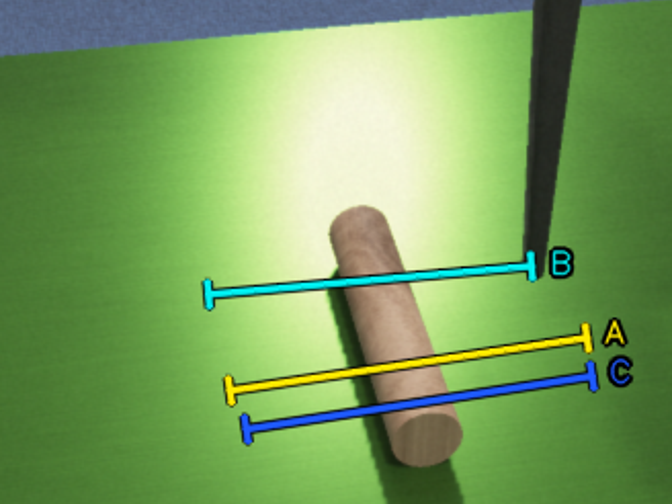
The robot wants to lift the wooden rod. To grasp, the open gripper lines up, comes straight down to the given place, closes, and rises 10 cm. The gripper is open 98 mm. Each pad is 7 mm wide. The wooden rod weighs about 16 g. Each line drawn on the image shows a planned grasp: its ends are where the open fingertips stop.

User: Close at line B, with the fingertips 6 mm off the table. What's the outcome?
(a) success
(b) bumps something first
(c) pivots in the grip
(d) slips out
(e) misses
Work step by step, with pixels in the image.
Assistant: Open fingertips: (208, 294) and (531, 266)
Way in: clear.
The fingers overlap it by 13 mm from their tips.
Width at the pads: 18 mm
Once gripped, the pads press on it head-on.
Weight: about 16 g
Center of mass: (390, 327), 28 mm horizontally from the middle of where it's gripped
The pads can hold that.
Answer: a
